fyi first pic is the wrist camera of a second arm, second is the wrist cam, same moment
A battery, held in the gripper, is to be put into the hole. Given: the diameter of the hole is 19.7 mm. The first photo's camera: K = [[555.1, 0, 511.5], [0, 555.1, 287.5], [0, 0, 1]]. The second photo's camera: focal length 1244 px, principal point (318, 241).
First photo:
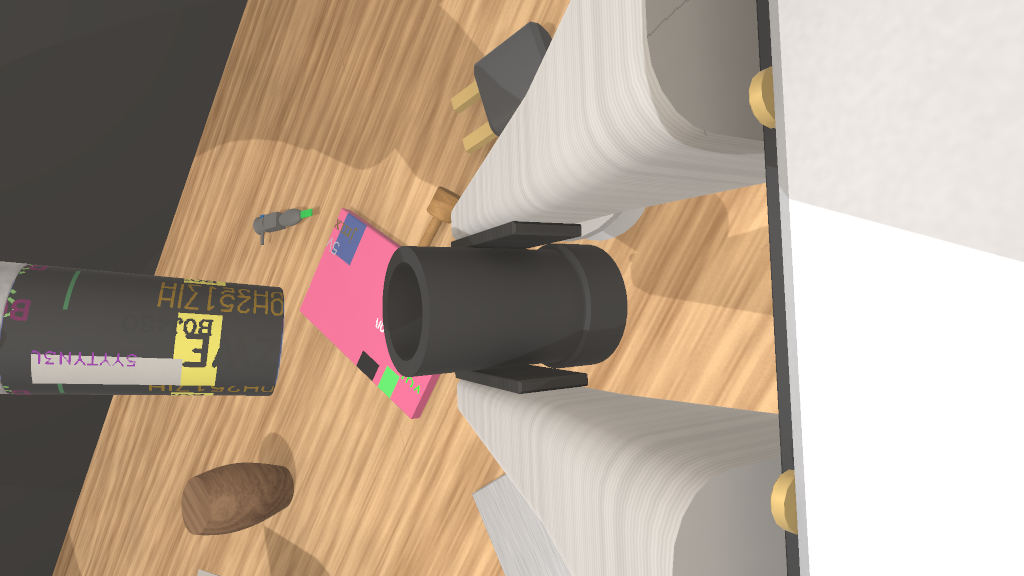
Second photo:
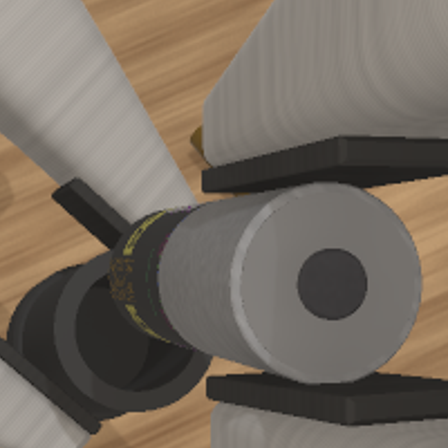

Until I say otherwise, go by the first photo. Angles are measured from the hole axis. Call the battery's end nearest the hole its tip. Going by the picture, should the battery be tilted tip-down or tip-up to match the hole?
tip-up
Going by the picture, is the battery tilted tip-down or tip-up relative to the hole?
tip-down
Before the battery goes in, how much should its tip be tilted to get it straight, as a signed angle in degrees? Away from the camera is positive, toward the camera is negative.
+3°
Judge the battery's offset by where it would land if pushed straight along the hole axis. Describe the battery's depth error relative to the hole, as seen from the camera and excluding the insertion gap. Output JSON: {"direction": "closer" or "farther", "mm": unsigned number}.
{"direction": "closer", "mm": 3.9}
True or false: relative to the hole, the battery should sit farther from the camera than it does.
True
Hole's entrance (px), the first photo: (403, 311)
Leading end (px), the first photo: (277, 341)
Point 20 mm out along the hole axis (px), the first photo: (297, 315)
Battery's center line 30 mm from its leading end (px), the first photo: (53, 329)
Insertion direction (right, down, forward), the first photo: [0.85, -0.01, 0.52]
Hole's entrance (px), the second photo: (137, 328)
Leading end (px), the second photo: (174, 274)
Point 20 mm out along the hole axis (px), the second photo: (169, 318)
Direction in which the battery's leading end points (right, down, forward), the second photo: [-0.32, 0.01, 0.95]
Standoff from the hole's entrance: 24.1 mm
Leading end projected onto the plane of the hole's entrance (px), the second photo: (135, 291)
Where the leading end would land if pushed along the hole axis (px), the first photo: (411, 333)
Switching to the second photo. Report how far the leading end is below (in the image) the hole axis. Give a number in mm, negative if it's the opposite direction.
-5.8
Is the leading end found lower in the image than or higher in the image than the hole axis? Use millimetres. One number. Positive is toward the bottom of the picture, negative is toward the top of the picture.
-5.8
